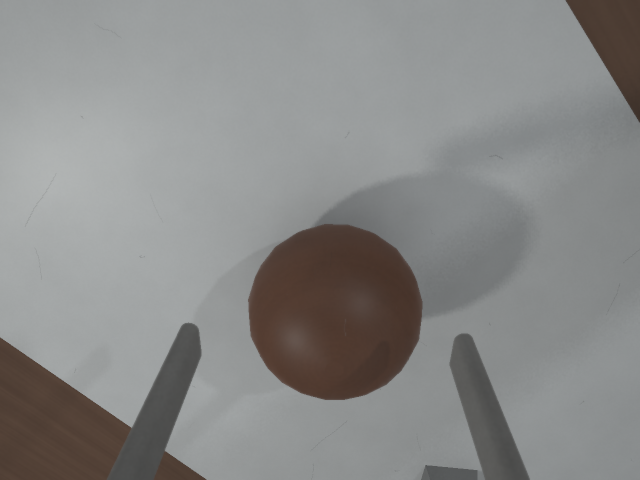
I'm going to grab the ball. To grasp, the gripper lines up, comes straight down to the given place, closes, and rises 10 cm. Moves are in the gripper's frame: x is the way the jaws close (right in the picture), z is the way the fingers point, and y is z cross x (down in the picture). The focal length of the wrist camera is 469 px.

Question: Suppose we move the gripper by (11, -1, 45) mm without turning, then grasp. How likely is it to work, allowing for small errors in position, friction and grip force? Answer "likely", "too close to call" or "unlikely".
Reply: unlikely
